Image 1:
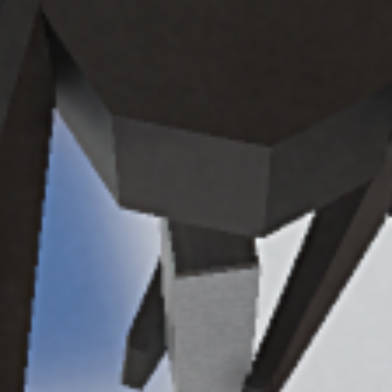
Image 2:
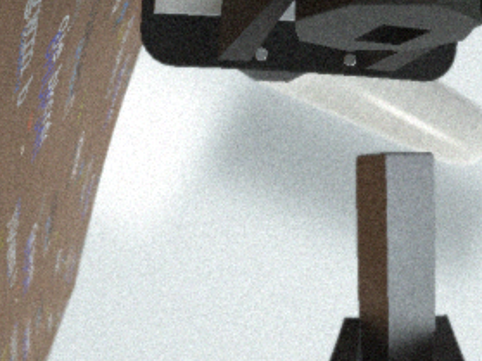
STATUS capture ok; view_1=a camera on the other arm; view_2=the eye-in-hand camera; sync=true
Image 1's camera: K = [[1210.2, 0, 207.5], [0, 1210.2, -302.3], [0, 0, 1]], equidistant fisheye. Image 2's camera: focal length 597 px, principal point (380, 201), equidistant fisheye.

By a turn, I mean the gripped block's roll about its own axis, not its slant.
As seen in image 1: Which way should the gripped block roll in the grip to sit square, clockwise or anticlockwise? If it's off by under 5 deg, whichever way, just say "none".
Clockwise
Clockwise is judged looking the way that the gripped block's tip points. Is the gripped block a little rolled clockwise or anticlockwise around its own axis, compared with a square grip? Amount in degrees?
28.8 deg clockwise
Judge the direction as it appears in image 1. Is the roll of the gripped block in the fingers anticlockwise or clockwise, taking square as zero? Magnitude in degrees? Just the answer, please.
28.8 deg anticlockwise
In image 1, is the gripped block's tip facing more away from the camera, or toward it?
Toward
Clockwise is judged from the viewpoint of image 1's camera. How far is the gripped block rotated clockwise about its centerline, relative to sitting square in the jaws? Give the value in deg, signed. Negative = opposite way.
-28.8
